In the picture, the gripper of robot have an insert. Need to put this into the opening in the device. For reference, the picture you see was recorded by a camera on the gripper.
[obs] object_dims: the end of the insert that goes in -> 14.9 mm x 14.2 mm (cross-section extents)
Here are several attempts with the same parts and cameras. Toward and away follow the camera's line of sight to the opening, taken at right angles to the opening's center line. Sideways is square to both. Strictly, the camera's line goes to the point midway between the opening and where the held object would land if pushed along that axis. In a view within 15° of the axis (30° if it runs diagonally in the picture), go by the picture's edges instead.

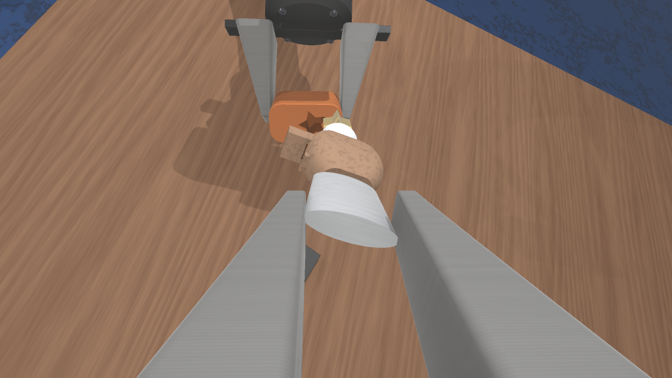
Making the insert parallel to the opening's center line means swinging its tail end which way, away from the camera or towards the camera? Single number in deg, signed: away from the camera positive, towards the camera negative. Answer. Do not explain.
0
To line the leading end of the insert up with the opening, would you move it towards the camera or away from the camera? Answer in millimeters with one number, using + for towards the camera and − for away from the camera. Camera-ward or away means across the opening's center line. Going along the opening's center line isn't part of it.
-11.2
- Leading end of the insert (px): (335, 122)

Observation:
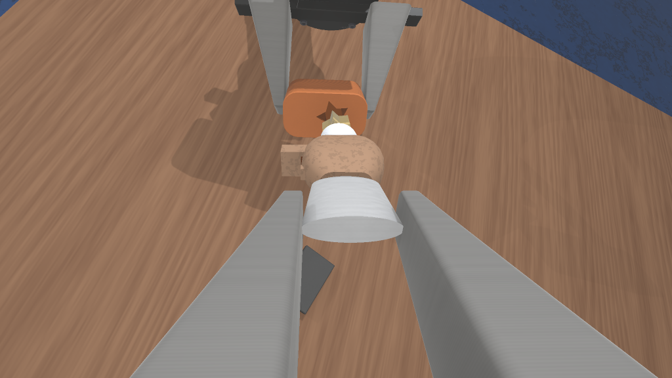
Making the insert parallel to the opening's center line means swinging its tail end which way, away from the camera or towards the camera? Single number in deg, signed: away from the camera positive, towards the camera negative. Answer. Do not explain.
0
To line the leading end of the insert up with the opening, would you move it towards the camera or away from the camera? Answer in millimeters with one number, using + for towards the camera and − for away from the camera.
+1.6
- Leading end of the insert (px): (335, 122)

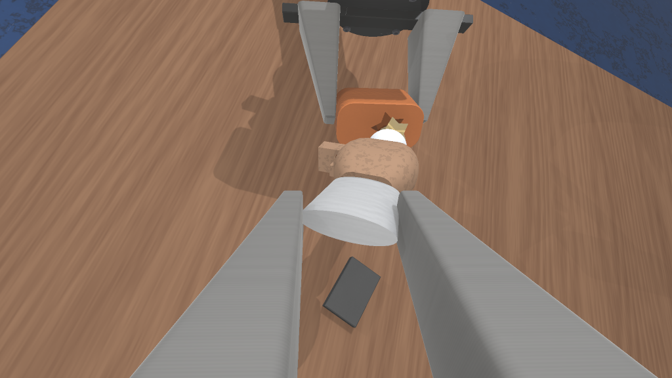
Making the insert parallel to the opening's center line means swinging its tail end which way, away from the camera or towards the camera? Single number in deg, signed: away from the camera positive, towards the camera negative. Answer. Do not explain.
+14
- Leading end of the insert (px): (395, 129)

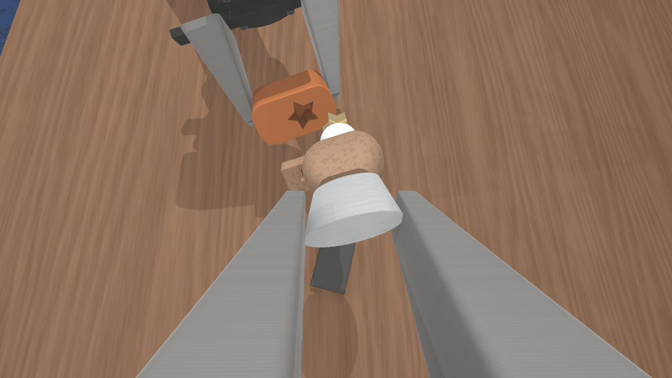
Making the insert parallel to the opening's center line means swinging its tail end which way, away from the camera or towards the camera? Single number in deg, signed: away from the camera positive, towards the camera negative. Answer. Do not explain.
+7
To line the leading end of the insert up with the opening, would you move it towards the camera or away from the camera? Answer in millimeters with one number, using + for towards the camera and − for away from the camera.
+6.5
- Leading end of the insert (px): (336, 122)

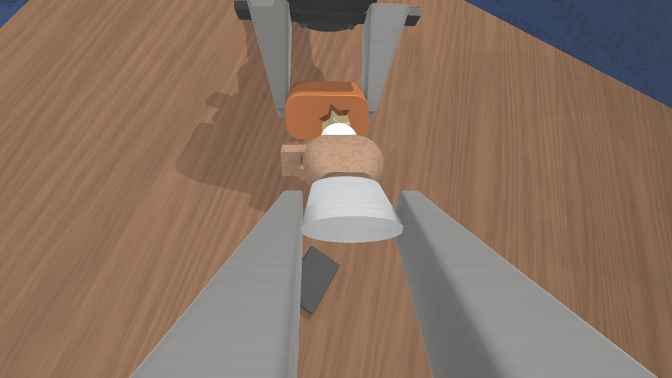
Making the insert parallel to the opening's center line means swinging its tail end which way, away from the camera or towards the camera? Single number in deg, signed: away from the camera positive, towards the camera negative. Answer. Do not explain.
0
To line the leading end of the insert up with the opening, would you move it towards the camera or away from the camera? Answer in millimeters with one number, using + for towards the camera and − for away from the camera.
0.0
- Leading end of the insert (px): (335, 122)

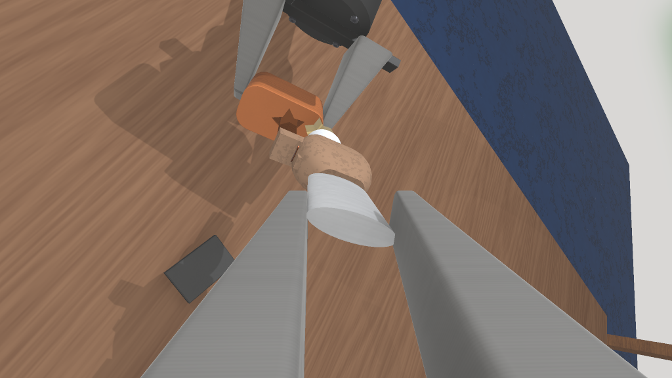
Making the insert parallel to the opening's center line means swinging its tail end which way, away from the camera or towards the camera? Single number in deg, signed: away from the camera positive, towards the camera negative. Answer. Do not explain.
+5
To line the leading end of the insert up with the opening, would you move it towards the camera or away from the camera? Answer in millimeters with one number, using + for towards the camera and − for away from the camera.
+0.1
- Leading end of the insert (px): (317, 130)

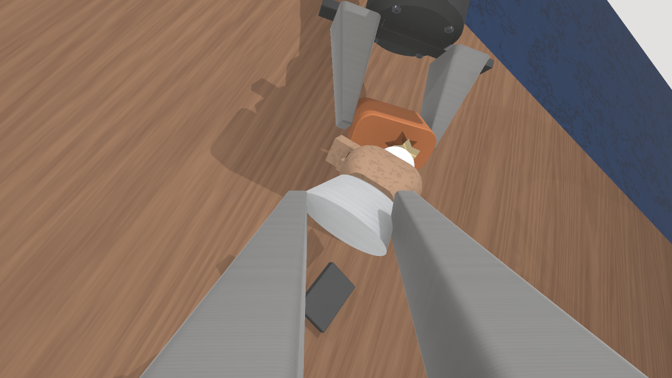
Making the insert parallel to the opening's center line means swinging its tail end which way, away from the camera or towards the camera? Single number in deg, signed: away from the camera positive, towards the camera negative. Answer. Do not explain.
+24
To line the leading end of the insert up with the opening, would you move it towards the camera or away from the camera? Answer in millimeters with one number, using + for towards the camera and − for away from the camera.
+1.6
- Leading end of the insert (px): (406, 151)

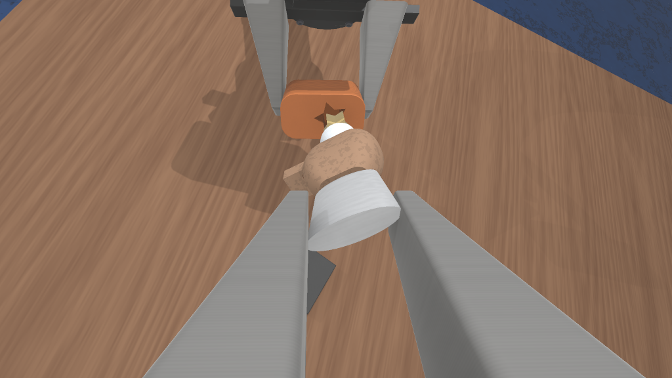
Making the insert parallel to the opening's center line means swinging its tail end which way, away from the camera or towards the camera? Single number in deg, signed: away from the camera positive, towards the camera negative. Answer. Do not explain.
0
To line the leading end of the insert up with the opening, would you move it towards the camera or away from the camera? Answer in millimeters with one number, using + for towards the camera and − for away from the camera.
+1.4
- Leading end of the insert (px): (335, 122)
